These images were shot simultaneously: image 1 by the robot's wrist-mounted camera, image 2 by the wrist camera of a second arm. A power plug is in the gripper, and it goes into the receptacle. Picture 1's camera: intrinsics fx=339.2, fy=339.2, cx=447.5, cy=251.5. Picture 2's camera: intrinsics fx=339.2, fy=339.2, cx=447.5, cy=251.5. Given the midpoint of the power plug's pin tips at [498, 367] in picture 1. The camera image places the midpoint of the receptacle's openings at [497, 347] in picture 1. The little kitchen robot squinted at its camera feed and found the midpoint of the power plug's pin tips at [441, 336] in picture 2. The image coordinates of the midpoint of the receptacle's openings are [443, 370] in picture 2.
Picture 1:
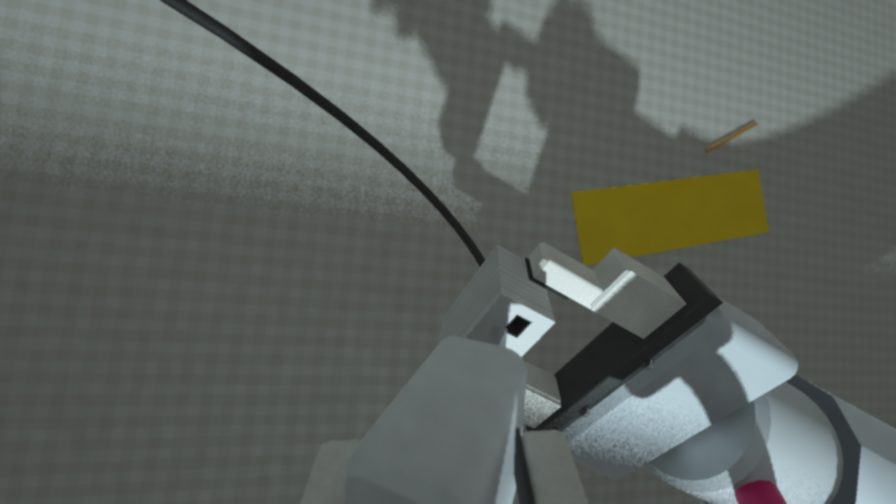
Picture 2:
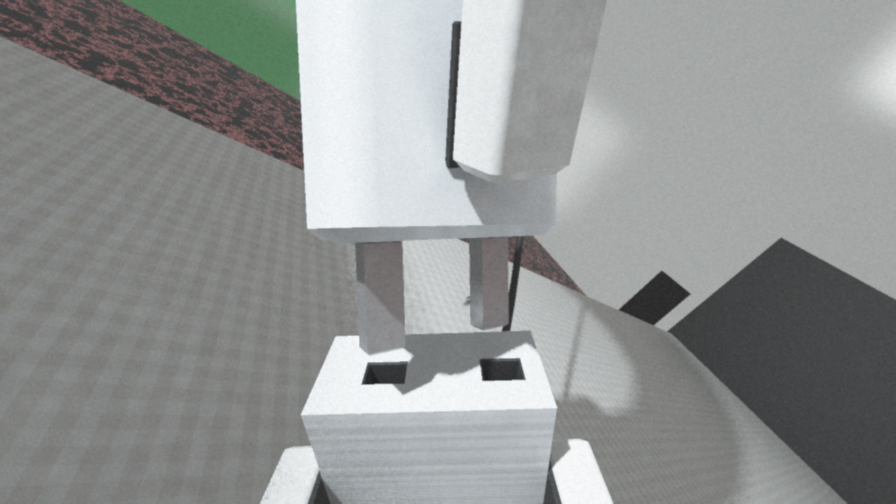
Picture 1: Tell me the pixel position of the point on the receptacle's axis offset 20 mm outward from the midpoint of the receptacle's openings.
[500, 401]
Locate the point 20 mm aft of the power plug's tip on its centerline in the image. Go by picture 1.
[478, 412]
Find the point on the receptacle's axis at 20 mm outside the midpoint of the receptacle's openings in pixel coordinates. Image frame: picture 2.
[437, 279]
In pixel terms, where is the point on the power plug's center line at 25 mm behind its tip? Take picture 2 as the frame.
[438, 194]
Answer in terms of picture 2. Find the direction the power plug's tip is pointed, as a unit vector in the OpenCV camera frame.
[0.02, 1.00, 0.07]
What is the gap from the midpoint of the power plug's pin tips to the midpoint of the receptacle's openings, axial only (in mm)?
8.2
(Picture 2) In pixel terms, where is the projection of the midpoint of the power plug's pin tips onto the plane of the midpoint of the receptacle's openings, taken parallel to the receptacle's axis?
[443, 371]
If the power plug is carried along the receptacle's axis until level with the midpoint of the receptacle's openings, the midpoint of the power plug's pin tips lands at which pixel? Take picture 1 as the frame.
[497, 348]
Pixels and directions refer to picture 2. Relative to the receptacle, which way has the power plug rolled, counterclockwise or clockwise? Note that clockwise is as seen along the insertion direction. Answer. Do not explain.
Counterclockwise
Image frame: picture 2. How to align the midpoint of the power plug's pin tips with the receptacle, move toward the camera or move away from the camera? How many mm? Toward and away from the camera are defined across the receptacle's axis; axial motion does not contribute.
0.1 mm away
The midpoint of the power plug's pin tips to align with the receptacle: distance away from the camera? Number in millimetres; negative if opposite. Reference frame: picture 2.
0.1
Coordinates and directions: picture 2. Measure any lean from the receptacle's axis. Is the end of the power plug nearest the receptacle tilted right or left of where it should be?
left
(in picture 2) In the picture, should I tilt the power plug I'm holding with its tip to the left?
No
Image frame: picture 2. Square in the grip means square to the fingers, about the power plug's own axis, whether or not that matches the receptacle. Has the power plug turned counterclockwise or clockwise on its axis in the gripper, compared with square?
Clockwise
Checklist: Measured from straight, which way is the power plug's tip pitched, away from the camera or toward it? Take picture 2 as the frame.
The tip is pitched 22° toward the camera.
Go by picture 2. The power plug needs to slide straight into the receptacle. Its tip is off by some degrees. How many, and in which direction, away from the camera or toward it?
22 degrees, toward the camera.
